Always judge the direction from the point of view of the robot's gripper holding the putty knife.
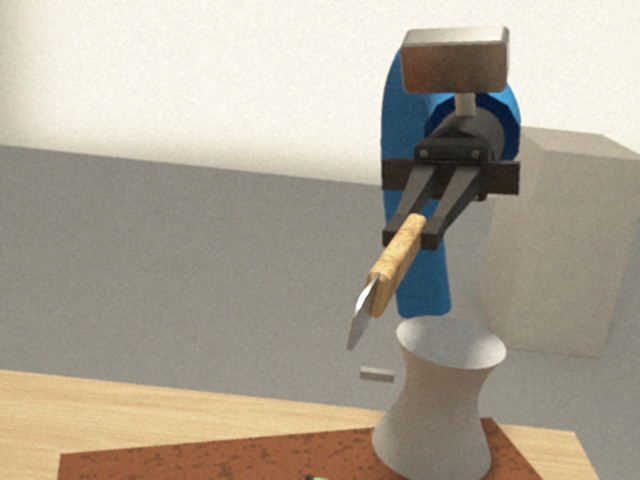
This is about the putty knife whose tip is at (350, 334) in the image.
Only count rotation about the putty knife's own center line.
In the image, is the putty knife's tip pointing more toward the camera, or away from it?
toward
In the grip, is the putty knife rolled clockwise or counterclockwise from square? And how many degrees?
counterclockwise, 13 degrees
